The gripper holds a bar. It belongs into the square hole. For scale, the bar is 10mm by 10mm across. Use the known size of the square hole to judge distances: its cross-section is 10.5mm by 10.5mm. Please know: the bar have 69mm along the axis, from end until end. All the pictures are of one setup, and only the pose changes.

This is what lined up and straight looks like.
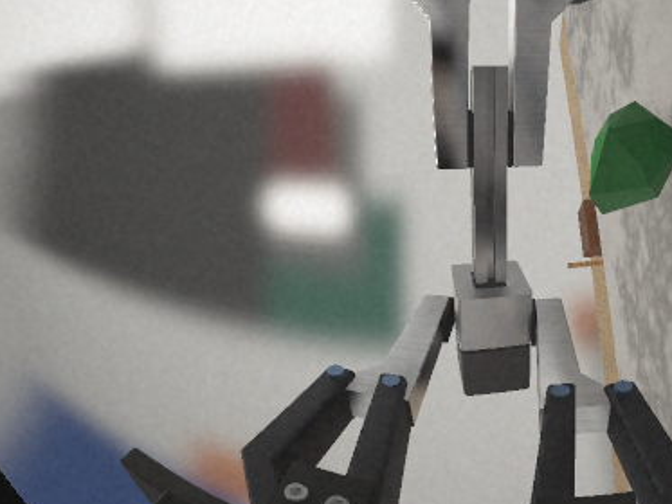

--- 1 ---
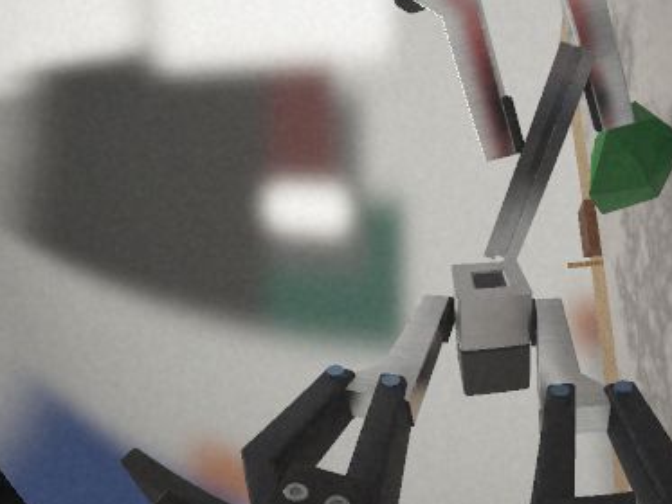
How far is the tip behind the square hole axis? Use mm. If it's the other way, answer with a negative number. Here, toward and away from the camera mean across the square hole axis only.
-2
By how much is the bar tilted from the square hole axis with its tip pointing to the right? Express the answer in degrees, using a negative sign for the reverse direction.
-17
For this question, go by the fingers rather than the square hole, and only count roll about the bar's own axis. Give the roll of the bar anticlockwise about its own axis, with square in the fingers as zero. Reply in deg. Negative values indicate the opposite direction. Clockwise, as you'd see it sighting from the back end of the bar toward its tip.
-4
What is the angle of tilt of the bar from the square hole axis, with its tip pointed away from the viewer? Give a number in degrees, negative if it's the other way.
9
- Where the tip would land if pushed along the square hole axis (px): (501, 281)

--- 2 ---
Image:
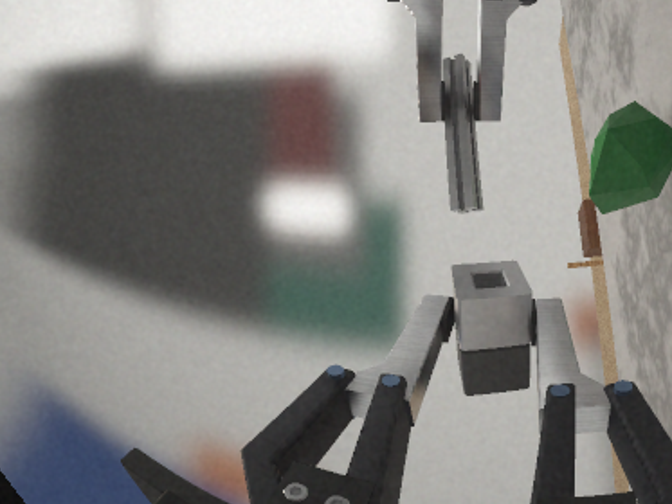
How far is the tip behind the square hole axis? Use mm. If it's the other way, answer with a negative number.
31
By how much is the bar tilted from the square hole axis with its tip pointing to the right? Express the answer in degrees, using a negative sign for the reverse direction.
5
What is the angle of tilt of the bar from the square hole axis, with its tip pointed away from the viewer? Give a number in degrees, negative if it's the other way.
-31
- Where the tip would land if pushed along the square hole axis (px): (468, 241)

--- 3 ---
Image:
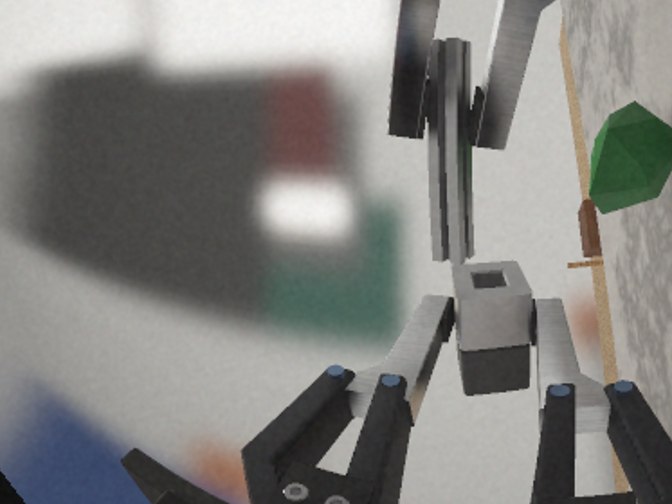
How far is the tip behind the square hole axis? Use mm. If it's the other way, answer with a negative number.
-2
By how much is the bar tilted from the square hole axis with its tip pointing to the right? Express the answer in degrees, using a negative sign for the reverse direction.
0
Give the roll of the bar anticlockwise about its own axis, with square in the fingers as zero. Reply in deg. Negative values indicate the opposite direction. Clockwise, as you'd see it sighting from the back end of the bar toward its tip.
-33
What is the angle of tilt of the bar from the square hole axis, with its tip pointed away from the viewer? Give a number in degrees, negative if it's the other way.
-7
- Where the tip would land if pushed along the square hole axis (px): (455, 282)

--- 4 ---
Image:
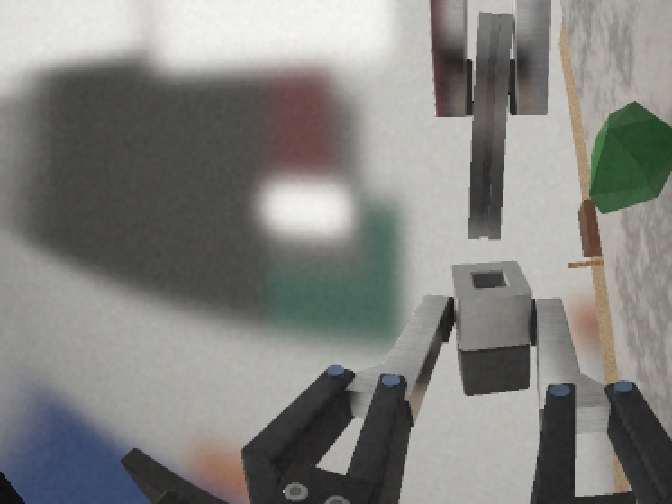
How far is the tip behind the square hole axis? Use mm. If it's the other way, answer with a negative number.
0
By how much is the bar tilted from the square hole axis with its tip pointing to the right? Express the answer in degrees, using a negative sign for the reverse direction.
-3
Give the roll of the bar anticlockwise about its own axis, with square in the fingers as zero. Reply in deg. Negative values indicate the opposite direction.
2
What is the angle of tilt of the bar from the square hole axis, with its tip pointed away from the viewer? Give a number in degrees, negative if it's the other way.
0
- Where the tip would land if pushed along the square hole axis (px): (485, 278)

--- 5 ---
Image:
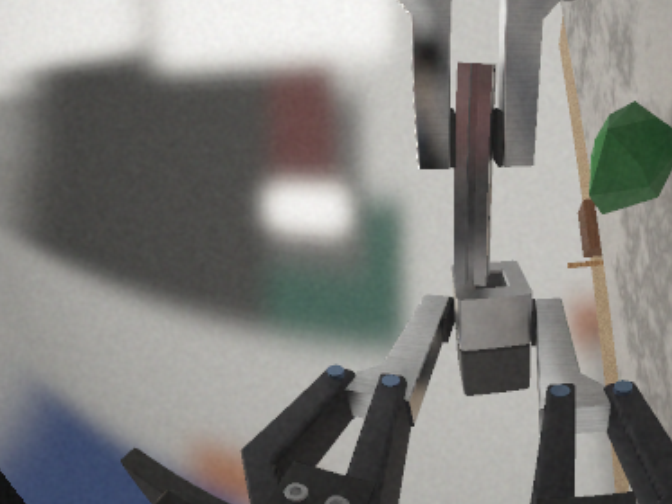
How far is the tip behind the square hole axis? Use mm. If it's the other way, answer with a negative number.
-3
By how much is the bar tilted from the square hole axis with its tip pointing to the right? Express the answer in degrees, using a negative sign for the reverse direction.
-2
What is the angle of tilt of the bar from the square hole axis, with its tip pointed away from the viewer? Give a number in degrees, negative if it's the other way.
0
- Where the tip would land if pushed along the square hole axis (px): (472, 282)

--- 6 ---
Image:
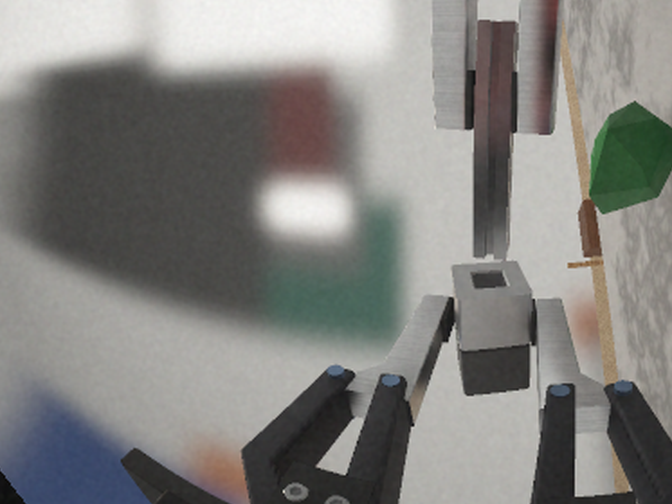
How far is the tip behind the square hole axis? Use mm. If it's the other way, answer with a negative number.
-7
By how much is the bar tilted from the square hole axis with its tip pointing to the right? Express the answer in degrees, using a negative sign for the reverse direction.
-2
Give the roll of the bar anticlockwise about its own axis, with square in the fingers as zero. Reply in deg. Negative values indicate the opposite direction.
6
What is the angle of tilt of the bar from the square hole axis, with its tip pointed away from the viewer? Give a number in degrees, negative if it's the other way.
3
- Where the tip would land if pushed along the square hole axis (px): (492, 288)

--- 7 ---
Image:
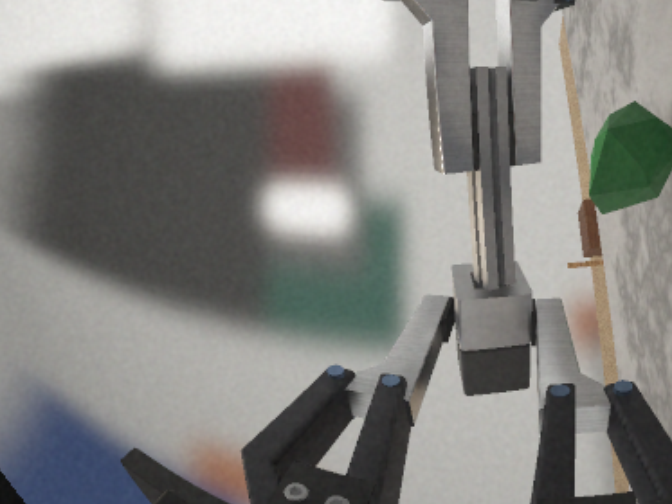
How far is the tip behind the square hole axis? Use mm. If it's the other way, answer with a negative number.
-4
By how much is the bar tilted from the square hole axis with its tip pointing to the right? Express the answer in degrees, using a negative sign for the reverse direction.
3
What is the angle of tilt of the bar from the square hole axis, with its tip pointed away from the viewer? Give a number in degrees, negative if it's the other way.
-5
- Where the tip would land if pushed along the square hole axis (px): (494, 284)
